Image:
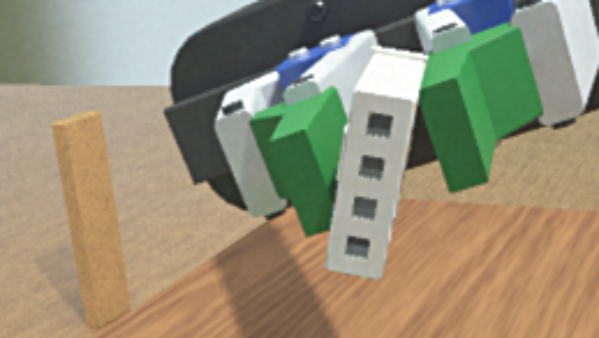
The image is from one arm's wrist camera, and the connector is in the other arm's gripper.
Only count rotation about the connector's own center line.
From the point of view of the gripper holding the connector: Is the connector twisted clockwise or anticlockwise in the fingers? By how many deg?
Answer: 29 degrees anticlockwise
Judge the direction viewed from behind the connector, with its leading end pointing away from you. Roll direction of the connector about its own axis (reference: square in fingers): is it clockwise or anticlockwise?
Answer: Anticlockwise
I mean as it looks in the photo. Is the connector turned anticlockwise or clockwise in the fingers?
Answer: Clockwise
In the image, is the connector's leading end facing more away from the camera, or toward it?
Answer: Toward
